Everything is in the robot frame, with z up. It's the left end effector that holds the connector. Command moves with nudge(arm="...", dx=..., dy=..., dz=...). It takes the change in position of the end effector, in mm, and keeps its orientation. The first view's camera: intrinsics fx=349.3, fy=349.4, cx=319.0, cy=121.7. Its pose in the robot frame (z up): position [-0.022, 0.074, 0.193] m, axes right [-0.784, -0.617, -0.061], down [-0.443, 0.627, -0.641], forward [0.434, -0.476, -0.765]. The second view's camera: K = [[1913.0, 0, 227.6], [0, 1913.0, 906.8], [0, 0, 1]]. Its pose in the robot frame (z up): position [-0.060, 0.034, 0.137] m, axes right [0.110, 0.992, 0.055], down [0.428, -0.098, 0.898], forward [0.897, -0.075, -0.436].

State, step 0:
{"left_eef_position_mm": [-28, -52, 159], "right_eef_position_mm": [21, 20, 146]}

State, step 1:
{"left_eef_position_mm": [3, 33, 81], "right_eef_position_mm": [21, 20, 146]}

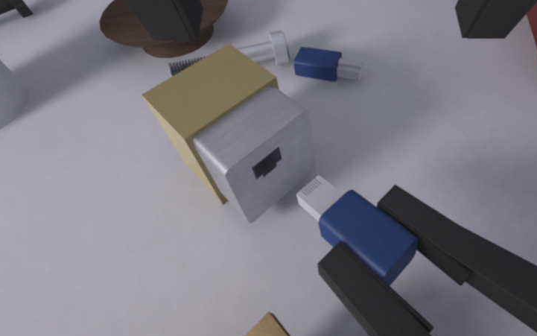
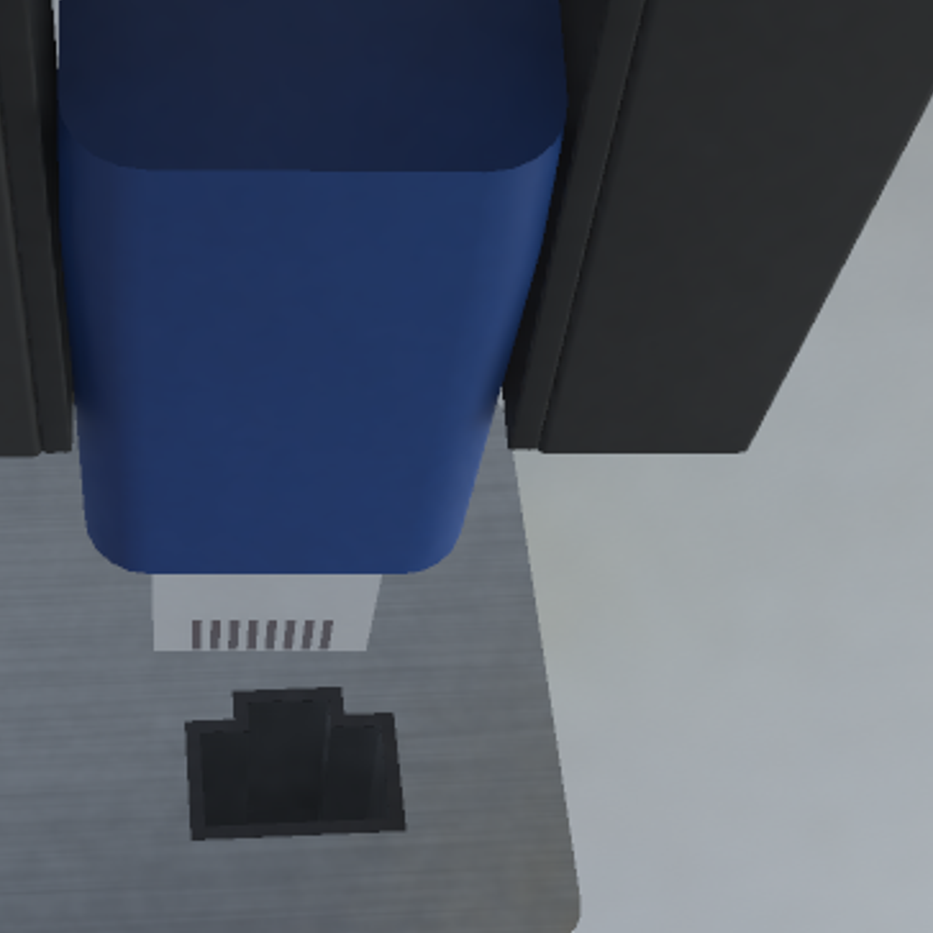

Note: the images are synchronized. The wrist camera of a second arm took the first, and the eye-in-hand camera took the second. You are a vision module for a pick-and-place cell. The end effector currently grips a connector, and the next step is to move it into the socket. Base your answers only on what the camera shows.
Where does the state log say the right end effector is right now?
[21, 20, 146]

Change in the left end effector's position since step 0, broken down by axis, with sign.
[31, 85, -78]

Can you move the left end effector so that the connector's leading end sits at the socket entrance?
nudge(arm="left", dx=22, dy=0, dz=-1)
